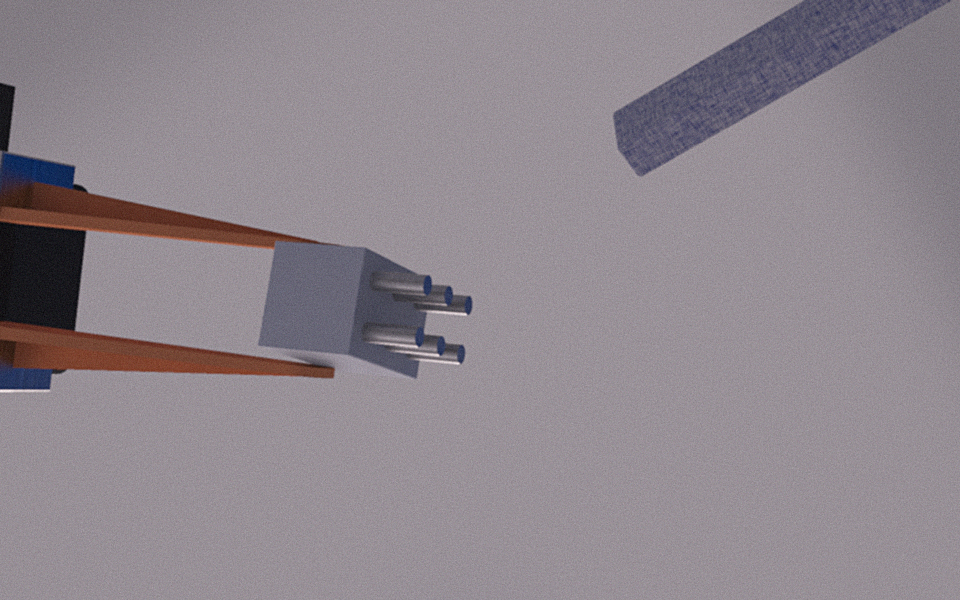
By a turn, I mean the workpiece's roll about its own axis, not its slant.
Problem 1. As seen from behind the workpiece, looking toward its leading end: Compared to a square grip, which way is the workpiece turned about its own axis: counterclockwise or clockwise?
Counterclockwise
